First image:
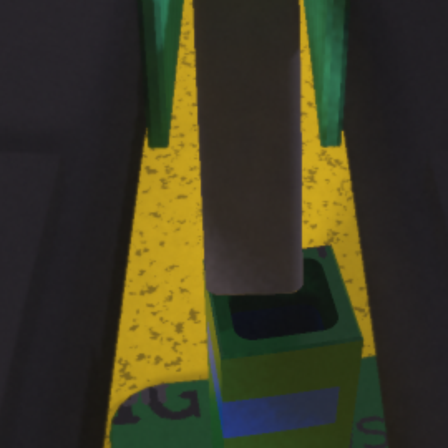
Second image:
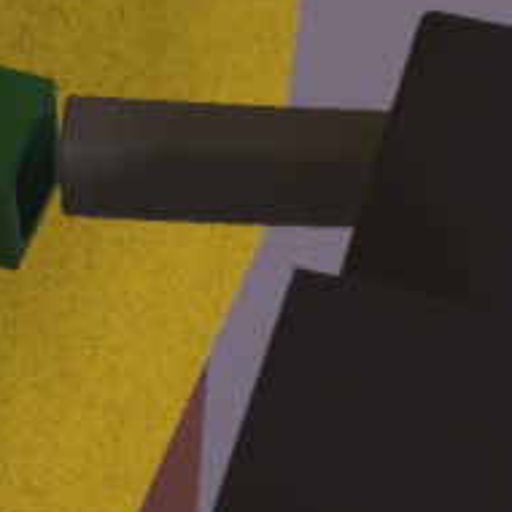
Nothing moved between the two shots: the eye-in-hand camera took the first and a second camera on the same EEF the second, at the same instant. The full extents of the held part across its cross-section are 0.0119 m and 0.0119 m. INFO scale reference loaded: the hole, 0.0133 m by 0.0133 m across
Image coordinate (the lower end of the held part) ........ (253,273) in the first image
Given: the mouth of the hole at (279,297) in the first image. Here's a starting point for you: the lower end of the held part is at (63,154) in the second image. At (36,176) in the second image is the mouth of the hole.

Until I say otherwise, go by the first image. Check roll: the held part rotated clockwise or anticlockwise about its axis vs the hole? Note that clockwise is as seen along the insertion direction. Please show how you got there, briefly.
Across its tip, its midline runs from (212,273) to (295,271)
Matched to the hole, that would run from (212,277) to (294,268)
So it's rolled about 9° clockwise
Final answer: Clockwise
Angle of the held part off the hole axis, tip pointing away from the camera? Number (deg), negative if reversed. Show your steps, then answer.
If it were straight, the held part would be seen about 43° from end-on
It's seen about 59° from end-on
Its tail end leans 59 - 43 = 16° further from the camera, so its tip points nearer to the camera
Final answer: -16
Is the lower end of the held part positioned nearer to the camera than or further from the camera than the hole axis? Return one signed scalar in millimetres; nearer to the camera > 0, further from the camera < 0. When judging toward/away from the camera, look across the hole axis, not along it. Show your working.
The first image: tip at (253,273), hole at (279,297)
The second image: tip at (63,154), hole at (36,176)
Let g be the gap along the axis, d the offset away from the first image's camera, and s the offset to the right in the first image
s ≈ -3.4 mm
In the first image it looks 3.1 mm out along the axis: 0.67 g + 0.74 d + 0.02 s = 3.1
In the second image it looks 2.7 mm out along the axis: 0.96 g + 0.23 d + 0.18 s = 2.7
Solving: g = 3.1 mm, d = 1.5 mm
Final answer: -1.5
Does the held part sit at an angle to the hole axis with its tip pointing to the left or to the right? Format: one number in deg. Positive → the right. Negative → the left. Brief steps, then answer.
Tip at (253,273)
30 mm back along its center line: (247,53)
If it were straight, that would be at (254,84)
The difference has a component of 8.0 px to the left
At about 8.84 px/mm, that's 8.0 / 8.84 = 0.9 mm
Its tail end leans asin(0.9 / 30) = 2° that way, so its tip points to the right
Final answer: +2
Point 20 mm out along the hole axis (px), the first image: (283,183)
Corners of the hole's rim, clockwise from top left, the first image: (221,267), (319,255), (342,327), (236,342)
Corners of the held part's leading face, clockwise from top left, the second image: (65,96), (67,163), (61,213), (58,146)
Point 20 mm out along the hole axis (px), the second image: (185,213)
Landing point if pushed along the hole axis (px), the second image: (39,148)
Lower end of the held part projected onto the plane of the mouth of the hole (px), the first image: (253,289)
